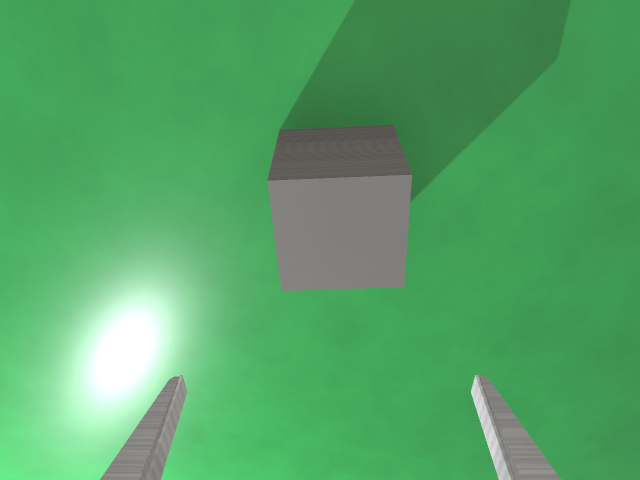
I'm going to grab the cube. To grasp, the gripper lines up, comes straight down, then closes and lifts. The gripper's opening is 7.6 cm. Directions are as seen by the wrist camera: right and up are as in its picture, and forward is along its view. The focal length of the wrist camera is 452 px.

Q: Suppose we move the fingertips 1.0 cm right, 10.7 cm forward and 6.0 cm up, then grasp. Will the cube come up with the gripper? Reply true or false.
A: true

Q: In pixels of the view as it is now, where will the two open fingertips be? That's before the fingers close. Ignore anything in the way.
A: [268, 195] and [420, 194]
